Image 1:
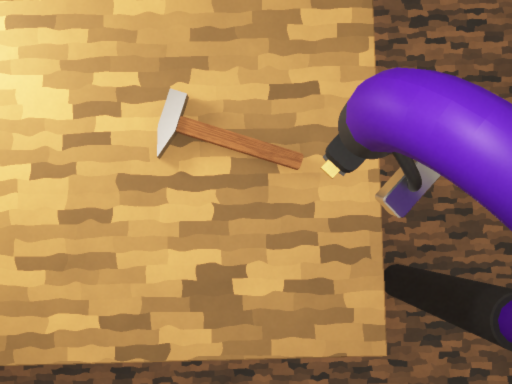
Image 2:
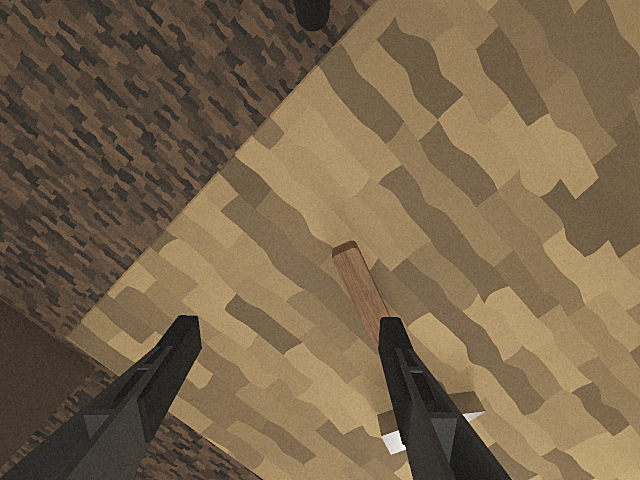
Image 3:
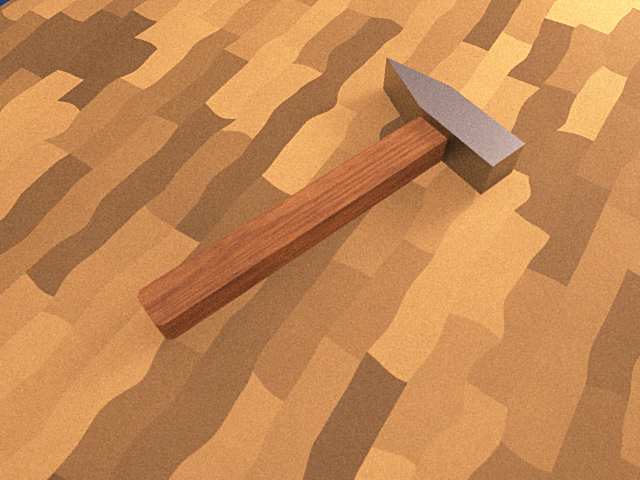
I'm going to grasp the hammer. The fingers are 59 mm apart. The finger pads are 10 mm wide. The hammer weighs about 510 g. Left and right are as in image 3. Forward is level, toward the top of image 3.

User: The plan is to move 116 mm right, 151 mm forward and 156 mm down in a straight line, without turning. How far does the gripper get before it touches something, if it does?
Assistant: All the way
